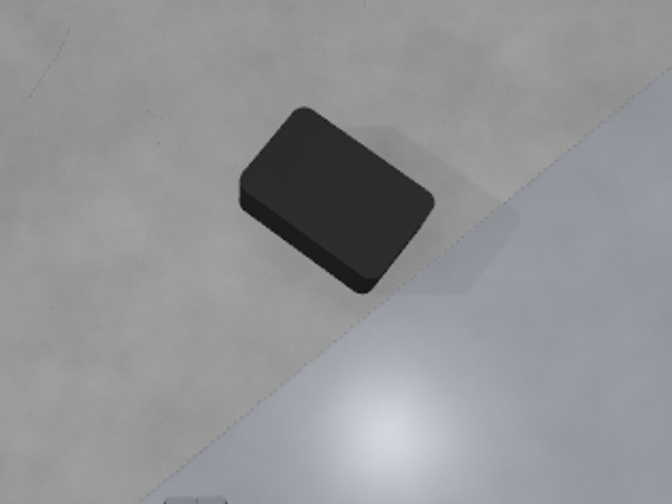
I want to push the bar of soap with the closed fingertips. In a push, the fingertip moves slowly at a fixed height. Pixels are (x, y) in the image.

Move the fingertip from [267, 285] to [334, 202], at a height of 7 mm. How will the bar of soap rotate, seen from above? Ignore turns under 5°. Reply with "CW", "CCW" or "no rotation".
no rotation
